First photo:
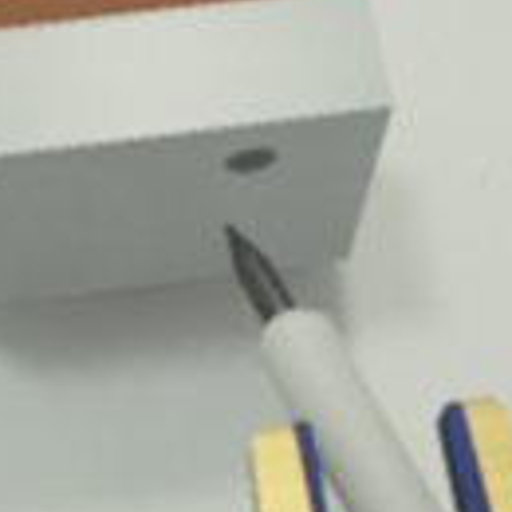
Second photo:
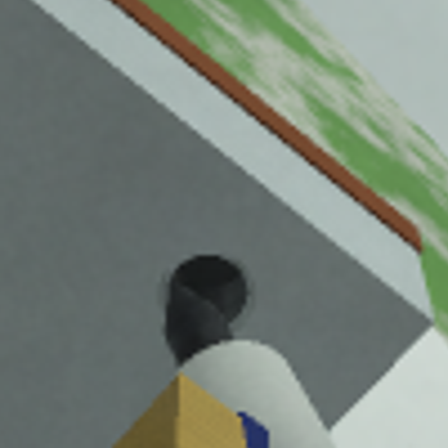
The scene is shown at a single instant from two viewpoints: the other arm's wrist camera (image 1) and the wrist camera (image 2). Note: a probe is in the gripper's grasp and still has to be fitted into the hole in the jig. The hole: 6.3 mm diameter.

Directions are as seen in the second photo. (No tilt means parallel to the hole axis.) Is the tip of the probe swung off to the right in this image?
No.
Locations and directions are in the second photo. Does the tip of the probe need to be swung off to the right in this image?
Yes.
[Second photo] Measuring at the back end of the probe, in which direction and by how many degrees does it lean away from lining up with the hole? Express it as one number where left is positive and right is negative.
-18°
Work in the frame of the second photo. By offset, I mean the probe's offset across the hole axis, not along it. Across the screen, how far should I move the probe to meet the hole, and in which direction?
2.7 mm to the right
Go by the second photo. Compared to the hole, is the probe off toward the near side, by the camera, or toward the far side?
Toward the near side, 3.8 mm.
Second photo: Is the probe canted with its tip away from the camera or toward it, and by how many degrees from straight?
Tip toward the camera, 5°
